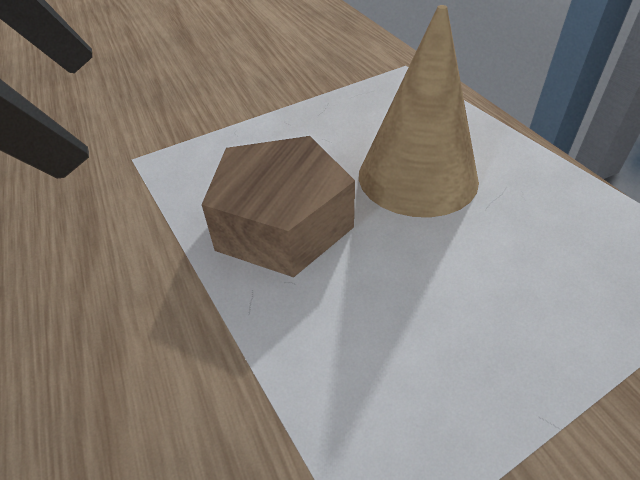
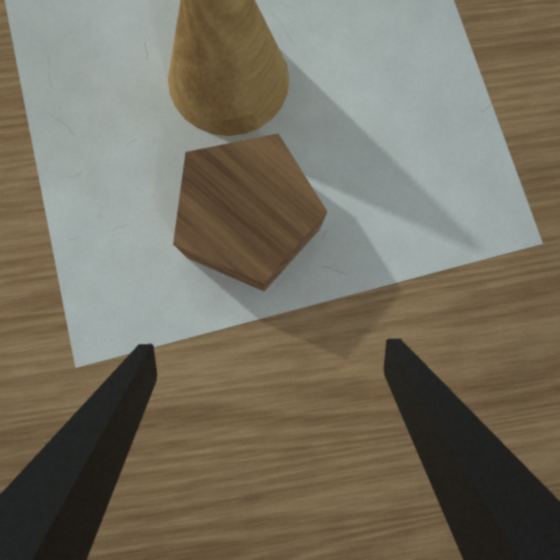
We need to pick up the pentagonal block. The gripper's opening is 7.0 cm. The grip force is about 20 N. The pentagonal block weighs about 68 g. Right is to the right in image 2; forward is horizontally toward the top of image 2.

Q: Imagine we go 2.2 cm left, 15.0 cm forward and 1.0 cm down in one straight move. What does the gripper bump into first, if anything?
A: Nothing
